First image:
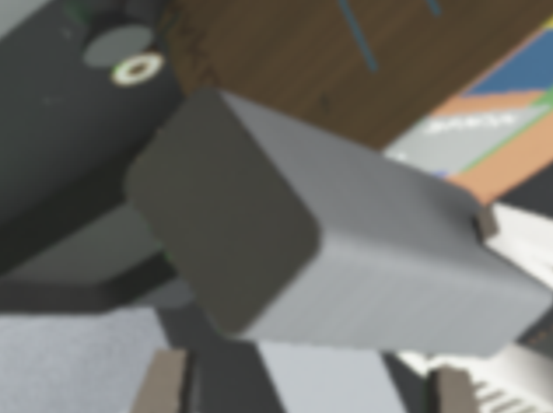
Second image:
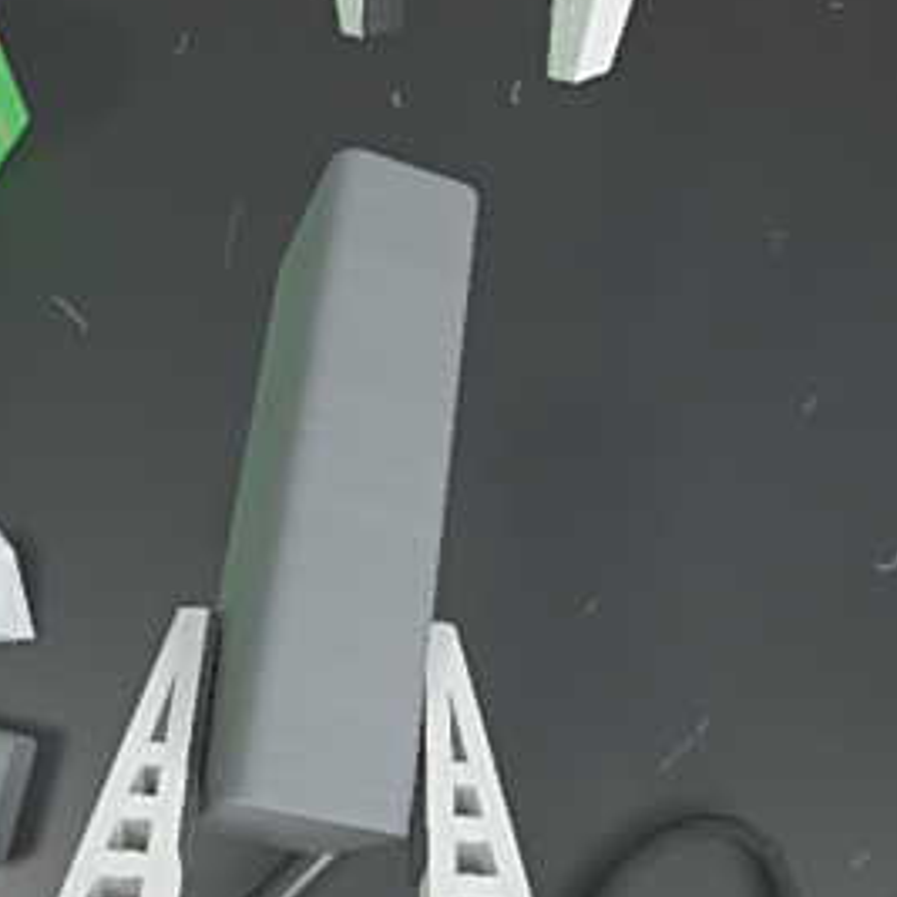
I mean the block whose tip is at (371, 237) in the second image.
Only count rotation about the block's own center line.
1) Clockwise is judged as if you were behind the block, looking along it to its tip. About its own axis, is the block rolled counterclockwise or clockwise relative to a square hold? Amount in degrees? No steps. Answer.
16° clockwise

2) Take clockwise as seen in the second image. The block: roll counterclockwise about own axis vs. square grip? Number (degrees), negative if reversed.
-16

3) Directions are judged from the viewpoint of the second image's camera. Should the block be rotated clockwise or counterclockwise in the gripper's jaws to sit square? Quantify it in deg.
16° counterclockwise

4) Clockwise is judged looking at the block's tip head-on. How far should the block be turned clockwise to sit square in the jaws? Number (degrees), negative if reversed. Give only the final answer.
16
